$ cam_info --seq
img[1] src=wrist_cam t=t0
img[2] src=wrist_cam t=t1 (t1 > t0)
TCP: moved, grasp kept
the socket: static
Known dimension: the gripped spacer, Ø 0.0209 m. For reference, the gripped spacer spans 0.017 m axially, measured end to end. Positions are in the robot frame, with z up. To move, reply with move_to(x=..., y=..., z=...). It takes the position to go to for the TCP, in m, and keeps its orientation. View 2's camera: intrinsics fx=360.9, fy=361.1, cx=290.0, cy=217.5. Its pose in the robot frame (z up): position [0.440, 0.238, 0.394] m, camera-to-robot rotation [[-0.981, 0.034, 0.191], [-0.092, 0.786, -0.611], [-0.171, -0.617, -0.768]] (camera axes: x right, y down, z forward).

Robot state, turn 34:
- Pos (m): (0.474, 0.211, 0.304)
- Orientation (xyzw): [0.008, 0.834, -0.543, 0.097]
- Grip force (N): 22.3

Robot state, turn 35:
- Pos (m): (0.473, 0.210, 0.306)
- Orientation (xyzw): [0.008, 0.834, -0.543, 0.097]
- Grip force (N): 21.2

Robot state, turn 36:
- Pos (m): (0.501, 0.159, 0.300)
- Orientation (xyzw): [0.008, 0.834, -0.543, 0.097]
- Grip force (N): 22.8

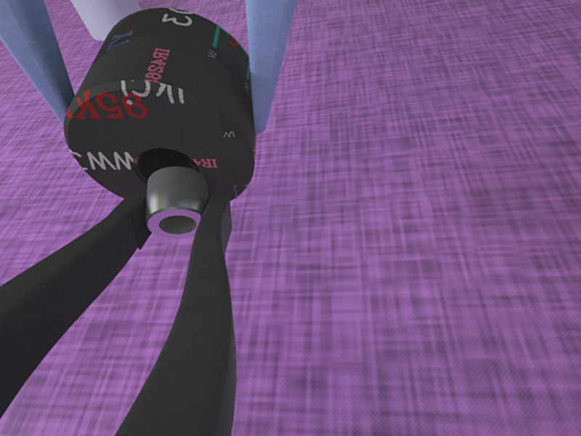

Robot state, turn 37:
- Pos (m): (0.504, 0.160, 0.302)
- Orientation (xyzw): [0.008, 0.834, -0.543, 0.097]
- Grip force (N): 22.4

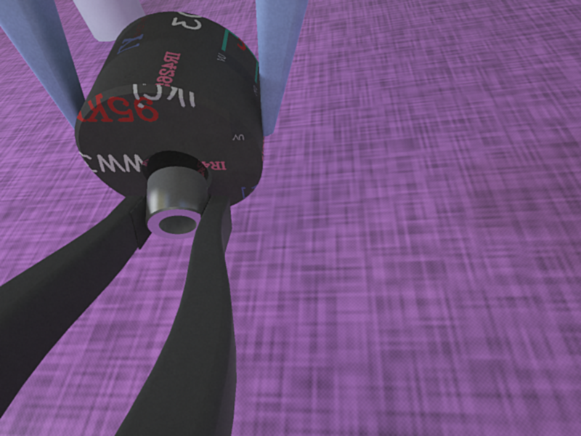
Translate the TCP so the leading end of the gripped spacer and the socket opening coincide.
move_to(x=0.504, y=0.158, z=0.305)
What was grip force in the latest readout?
22.4 N
